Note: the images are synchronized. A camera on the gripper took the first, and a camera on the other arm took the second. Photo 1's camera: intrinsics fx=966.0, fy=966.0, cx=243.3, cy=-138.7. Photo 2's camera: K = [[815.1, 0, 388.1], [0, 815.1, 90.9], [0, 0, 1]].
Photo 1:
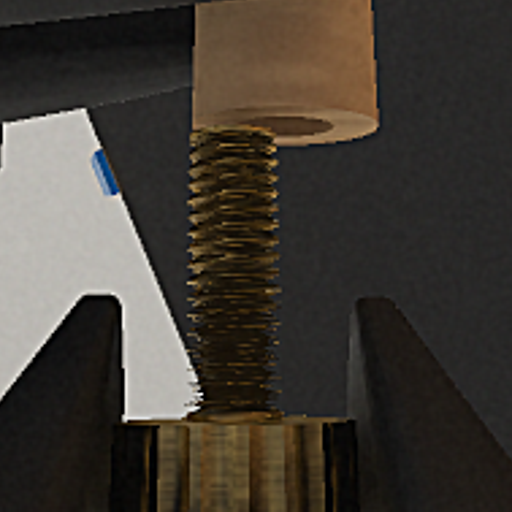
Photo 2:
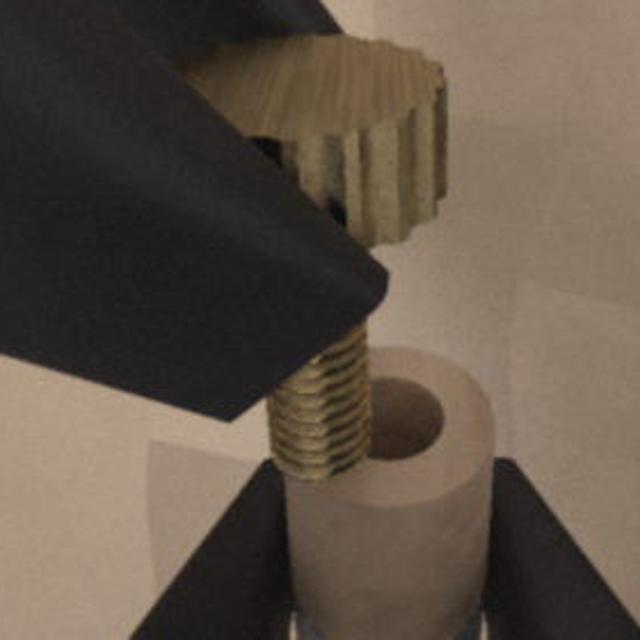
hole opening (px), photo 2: (388,416)
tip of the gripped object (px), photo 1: (232,133)
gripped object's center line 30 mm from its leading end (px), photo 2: (297,80)

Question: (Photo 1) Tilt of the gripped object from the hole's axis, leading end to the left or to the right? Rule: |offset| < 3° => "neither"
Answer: neither

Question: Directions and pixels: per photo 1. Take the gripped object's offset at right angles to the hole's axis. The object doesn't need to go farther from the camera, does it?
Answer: Yes, it does.
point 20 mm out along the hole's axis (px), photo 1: (287,364)
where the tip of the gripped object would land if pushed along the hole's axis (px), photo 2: (321,460)
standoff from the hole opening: 1.6 mm
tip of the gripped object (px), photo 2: (321,444)
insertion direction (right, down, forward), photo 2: [0.00, 0.93, 0.38]
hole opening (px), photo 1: (284,126)
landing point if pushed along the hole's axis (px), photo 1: (233,115)
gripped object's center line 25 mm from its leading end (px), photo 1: (234,461)

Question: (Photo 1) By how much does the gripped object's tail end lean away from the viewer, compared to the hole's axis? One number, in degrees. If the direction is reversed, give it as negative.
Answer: -1.2
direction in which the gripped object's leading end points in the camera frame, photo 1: [-0.01, -0.88, 0.47]
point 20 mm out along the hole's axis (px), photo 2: (388,206)
